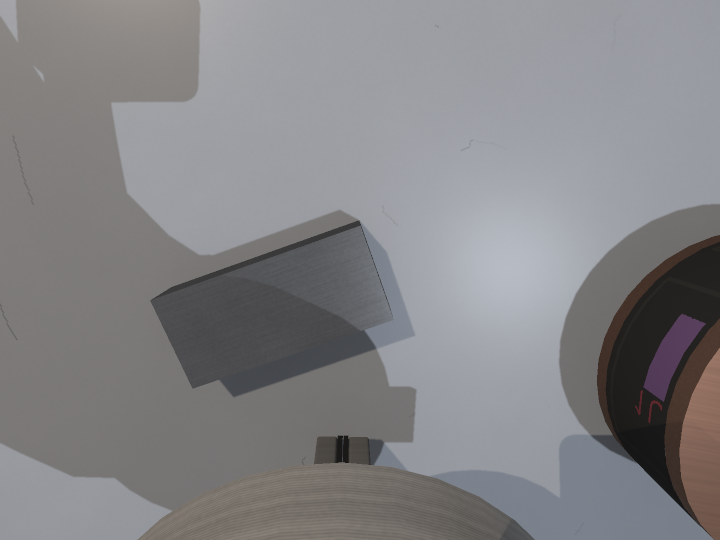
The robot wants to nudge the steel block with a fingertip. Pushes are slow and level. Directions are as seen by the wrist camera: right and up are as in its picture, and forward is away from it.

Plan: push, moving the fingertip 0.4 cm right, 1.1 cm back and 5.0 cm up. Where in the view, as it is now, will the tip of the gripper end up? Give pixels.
(355, 294)

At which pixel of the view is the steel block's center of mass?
(277, 302)

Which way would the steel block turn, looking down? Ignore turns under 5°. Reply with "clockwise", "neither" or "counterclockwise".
counterclockwise
